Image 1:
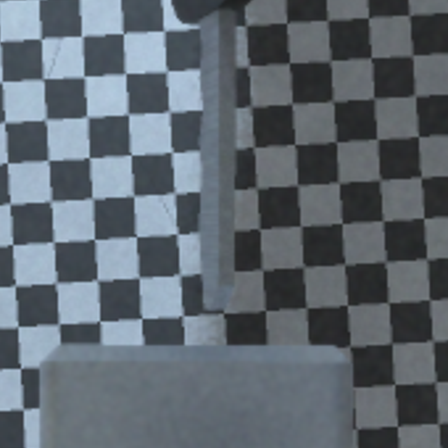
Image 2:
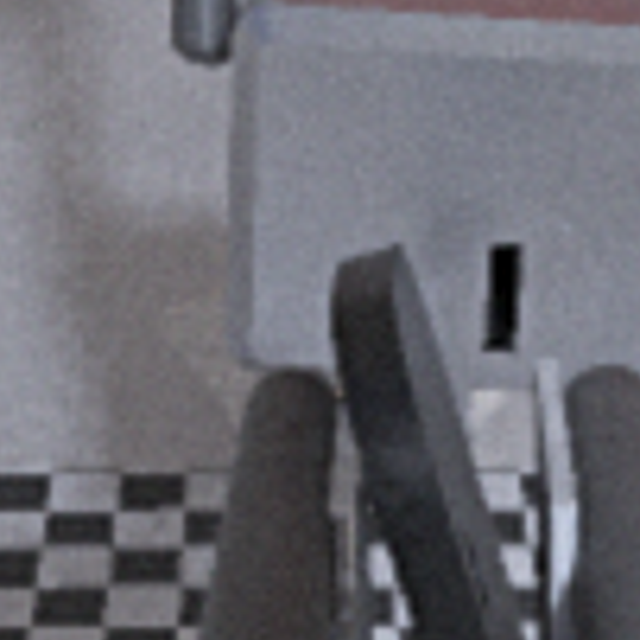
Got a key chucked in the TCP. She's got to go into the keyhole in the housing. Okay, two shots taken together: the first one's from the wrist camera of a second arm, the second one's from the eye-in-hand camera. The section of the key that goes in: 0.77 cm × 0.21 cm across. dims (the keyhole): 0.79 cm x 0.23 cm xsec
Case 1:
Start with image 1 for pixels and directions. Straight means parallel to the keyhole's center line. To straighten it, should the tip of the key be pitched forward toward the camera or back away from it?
The tip should be pitched forward toward the camera.
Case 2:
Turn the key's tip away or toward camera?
toward
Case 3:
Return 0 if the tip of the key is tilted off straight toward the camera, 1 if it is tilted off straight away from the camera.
1
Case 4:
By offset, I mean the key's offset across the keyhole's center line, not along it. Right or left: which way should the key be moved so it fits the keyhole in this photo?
left
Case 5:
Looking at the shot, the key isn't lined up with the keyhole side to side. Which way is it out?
Right
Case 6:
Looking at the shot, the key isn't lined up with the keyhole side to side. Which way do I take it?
Left
